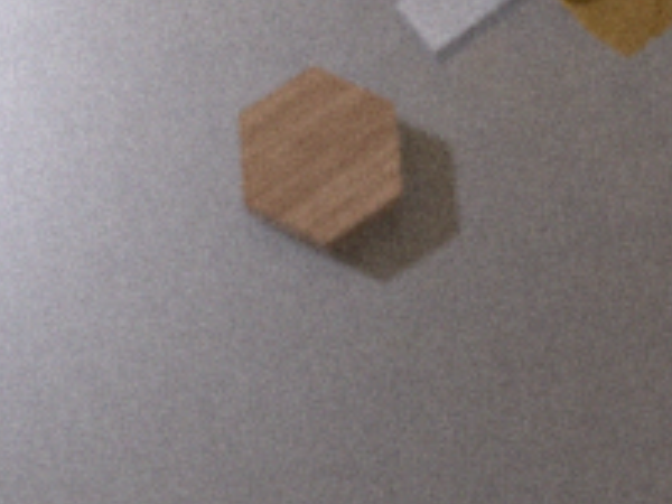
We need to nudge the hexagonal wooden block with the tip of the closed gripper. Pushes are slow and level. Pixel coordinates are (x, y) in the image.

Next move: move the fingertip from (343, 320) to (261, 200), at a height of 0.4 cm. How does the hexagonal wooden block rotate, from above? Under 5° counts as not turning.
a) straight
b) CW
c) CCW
b
